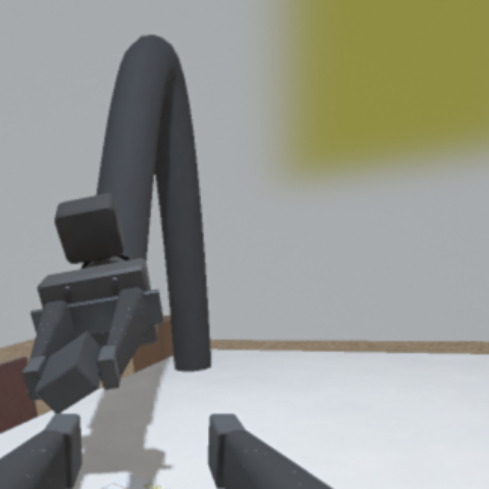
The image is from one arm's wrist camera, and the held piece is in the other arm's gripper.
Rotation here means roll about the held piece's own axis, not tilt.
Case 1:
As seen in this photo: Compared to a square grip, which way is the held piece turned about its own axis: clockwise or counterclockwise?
counterclockwise
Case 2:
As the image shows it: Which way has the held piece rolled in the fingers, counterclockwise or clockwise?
counterclockwise
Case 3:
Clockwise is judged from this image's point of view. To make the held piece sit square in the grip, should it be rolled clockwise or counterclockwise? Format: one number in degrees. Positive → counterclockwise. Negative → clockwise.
-25.4
